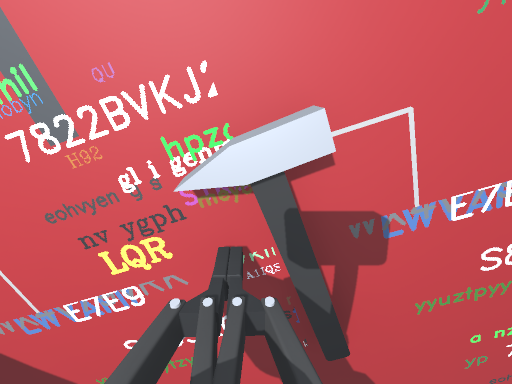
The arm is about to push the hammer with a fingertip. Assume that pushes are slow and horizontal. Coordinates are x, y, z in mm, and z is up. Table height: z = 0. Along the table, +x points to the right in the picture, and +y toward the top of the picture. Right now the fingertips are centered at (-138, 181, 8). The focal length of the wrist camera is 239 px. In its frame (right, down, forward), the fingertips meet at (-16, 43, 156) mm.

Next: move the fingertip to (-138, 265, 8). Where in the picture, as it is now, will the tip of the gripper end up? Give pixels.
(223, 123)

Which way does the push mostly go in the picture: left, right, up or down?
up

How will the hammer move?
It slides, and turns clockwise by about 45° (seen from above).
